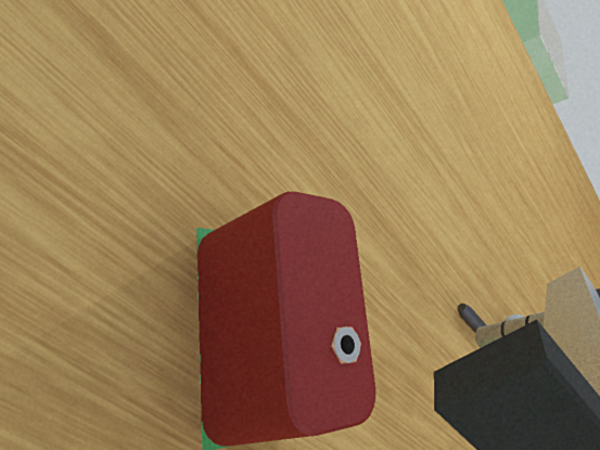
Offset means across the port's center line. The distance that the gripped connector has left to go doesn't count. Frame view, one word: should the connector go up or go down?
up
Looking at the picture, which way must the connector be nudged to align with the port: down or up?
Up
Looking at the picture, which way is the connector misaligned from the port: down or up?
Down
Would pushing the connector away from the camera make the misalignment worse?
No
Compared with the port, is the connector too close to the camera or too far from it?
Too close
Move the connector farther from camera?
Yes
